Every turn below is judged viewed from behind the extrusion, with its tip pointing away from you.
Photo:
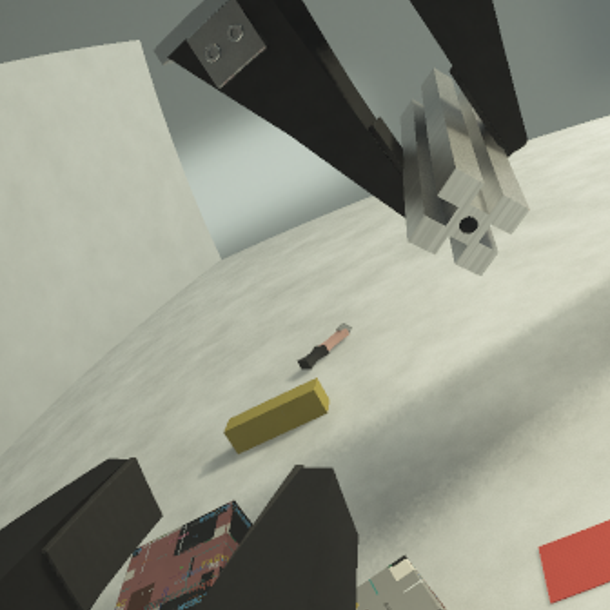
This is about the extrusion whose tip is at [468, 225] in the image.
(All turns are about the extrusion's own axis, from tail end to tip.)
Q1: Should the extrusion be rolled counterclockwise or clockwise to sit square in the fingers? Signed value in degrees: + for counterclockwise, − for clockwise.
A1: 22
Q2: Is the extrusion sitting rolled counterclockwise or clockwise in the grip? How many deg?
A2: 22 degrees clockwise
